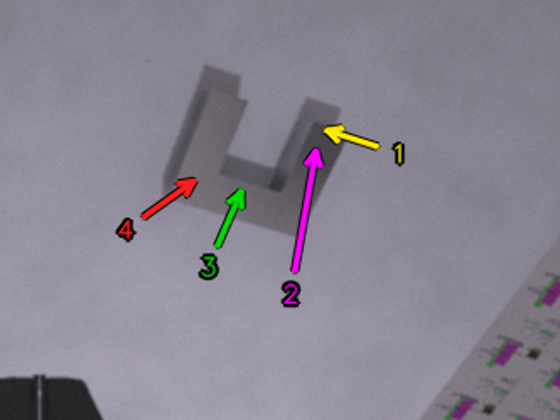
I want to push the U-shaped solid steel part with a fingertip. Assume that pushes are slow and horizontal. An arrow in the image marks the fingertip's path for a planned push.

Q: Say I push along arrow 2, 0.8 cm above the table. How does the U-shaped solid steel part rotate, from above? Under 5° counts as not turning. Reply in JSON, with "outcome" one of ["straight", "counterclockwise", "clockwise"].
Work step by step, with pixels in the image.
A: The push goes from [294, 270] to [315, 151].
In the image, it goes mostly up.
The center of mass is at [247, 173].
The push's line passes right of the center of mass.
Pushing up, right of the center of mass, turns it counterclockwise.
Answer: {"outcome": "counterclockwise"}
